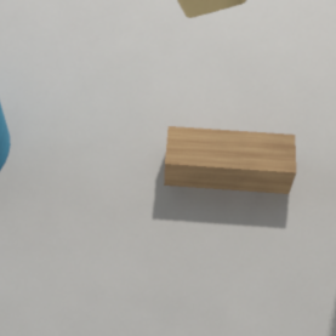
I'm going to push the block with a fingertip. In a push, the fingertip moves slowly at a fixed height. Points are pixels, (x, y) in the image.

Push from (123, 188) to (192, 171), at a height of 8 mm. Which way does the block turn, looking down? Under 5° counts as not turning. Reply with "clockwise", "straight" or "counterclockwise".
straight
